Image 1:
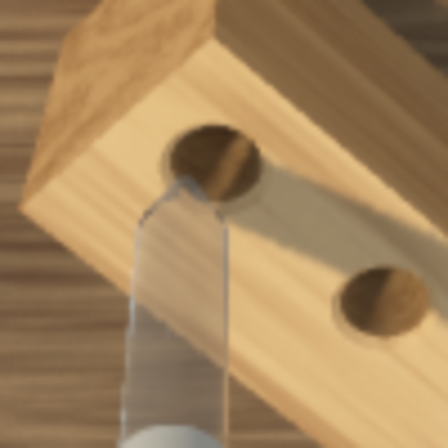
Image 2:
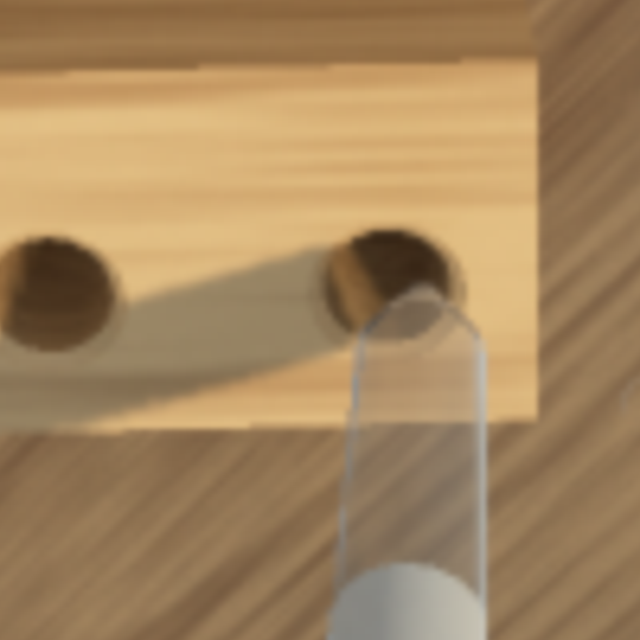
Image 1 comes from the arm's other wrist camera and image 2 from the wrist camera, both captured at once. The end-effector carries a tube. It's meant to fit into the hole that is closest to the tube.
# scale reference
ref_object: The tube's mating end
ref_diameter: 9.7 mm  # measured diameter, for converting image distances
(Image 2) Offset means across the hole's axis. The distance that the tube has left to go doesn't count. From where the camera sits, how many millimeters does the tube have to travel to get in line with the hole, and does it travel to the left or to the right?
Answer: 3 mm, to the left
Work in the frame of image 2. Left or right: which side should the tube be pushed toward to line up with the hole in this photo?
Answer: left
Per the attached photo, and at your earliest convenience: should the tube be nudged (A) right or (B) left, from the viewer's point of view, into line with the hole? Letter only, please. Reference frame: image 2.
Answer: B
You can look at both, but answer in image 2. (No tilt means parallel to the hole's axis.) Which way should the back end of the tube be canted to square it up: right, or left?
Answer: It should be canted right.
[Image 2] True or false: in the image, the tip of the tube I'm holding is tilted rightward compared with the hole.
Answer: True
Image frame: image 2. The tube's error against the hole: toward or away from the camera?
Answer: Toward
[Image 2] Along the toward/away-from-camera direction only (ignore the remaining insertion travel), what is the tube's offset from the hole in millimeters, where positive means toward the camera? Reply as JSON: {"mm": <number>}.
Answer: {"mm": 2}
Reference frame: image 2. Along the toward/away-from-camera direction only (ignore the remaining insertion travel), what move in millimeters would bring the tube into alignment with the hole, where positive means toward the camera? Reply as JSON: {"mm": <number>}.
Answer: {"mm": -2}
